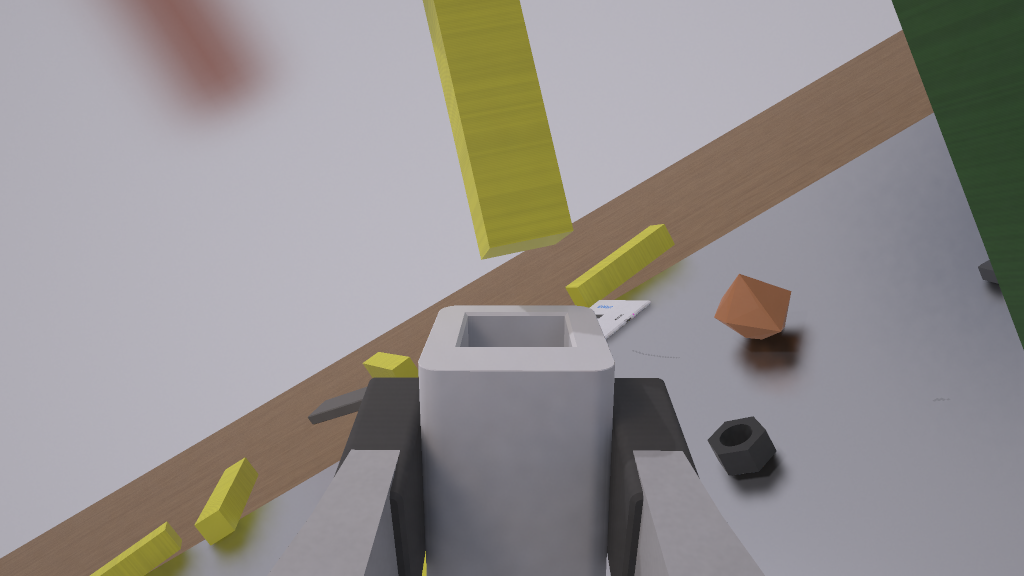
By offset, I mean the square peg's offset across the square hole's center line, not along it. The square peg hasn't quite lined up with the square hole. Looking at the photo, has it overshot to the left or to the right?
It has overshot to the right.
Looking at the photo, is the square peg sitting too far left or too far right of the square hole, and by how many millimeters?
Too far right, 1.2 mm
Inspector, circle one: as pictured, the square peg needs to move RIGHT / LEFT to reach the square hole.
Left
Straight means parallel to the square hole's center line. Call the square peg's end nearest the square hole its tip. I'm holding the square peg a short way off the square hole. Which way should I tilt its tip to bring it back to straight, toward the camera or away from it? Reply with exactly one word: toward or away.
away
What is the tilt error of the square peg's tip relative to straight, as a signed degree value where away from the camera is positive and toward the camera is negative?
-18°
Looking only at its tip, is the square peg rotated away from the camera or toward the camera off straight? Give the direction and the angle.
Toward the camera, 18°
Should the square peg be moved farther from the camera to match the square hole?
No
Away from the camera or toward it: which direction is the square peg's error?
Away from the camera.
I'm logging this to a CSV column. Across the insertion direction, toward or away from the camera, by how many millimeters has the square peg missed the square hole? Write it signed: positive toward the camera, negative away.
-13.2
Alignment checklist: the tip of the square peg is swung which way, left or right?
right
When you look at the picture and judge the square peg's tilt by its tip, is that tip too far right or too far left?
The tip is too far right.
